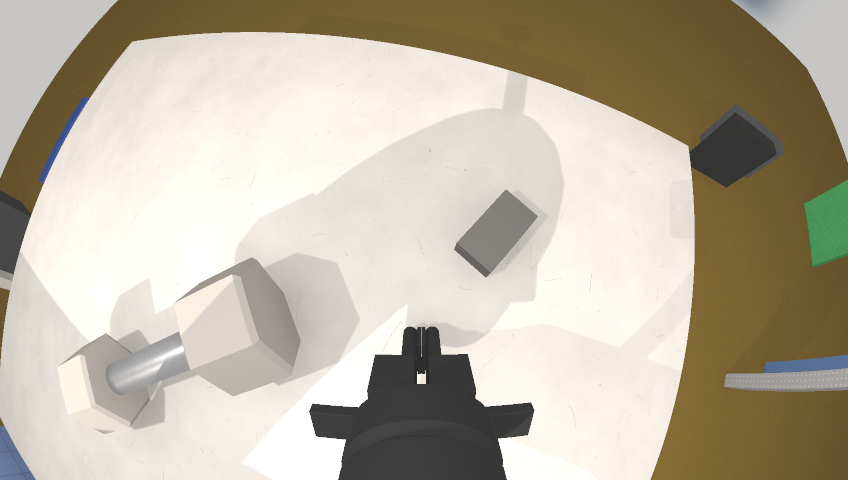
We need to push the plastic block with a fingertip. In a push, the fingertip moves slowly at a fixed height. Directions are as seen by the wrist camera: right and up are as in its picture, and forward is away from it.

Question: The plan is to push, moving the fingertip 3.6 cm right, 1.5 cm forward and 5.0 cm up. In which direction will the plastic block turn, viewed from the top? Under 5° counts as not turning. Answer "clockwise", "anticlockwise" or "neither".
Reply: neither
